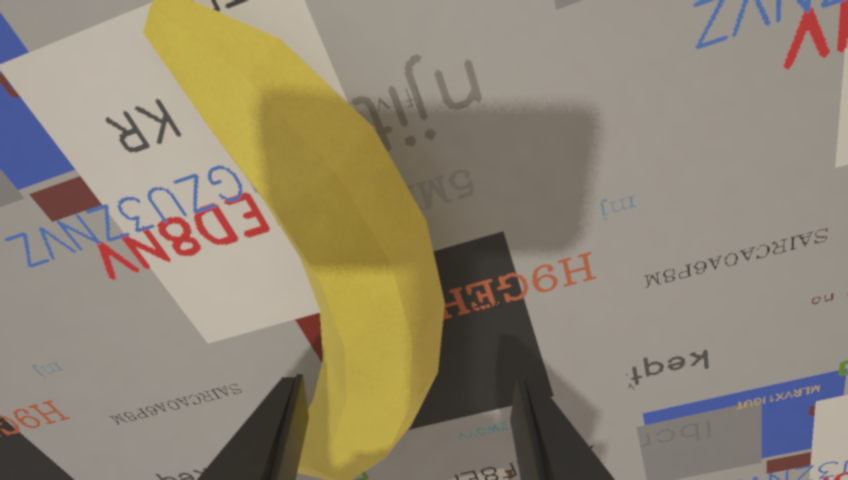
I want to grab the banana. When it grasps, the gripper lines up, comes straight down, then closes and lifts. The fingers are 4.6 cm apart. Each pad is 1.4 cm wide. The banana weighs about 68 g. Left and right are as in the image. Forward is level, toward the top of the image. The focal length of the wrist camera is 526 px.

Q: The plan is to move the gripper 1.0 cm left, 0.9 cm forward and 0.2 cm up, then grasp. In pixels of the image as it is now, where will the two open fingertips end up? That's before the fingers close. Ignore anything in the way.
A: (250, 372) and (469, 374)

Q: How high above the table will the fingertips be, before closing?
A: 3.6 cm

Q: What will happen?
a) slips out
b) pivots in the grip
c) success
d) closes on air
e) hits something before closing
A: d

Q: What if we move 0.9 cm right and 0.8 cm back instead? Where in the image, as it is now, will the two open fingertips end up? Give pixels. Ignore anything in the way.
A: (347, 420) and (546, 422)
